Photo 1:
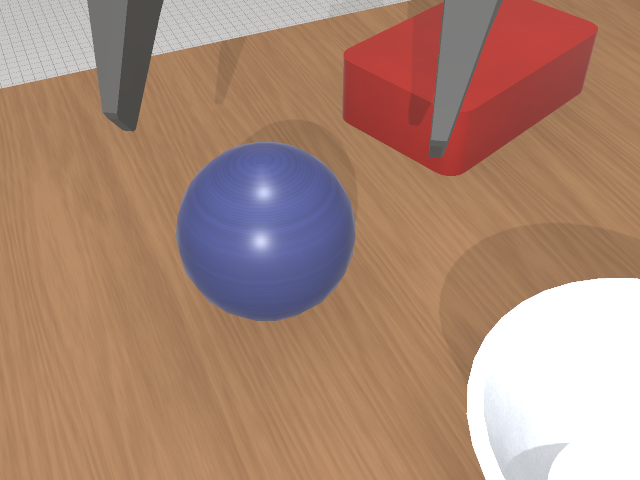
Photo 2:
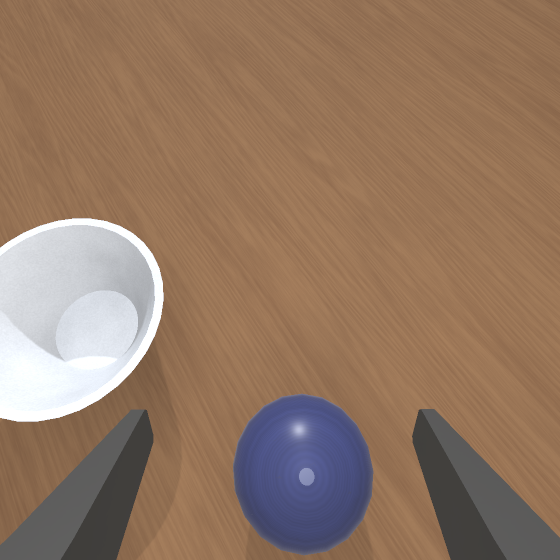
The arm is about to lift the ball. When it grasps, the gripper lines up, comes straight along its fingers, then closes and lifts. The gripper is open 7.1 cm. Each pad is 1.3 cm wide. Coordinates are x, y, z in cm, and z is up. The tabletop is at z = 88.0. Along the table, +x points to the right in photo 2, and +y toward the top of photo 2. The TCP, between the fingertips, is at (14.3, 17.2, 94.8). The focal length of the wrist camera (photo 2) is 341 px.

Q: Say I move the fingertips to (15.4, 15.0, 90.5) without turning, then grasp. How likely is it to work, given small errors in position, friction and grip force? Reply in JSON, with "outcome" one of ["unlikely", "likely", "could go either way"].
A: {"outcome": "likely"}

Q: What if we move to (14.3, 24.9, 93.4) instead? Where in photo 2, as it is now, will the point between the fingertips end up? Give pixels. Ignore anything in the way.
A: (282, 209)

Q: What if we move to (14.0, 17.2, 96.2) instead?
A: (268, 423)

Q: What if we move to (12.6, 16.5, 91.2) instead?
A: (234, 445)

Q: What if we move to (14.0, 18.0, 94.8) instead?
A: (270, 390)

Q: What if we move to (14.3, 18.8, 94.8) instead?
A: (282, 363)

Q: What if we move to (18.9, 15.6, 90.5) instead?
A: (409, 470)
